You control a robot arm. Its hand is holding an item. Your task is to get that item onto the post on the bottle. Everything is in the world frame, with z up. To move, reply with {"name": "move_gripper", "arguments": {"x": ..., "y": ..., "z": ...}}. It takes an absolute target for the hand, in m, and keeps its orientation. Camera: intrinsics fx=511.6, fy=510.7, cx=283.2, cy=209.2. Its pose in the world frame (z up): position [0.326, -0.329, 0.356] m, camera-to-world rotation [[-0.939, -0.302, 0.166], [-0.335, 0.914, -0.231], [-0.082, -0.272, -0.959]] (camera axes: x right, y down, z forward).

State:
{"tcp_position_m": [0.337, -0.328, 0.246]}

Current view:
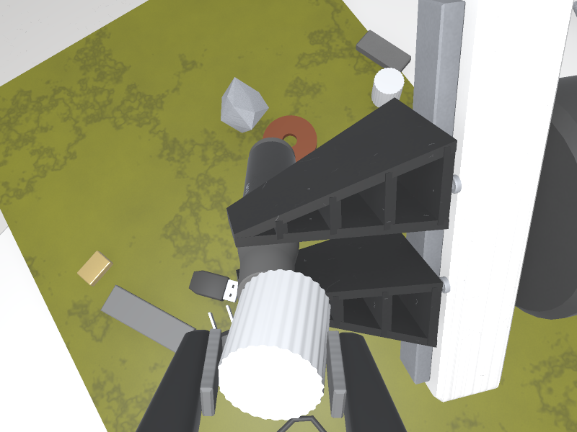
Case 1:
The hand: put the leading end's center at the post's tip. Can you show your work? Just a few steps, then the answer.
Now at [0.337, -0.328, 0.246]
Move by [0.006, -0.001, -0.007]
x: 0.337 + 0.006 = 0.343
y: -0.328 - 0.001 = -0.329
z: 0.246 - 0.007 = 0.239
Answer: {"name": "move_gripper", "arguments": {"x": 0.343, "y": -0.329, "z": 0.239}}
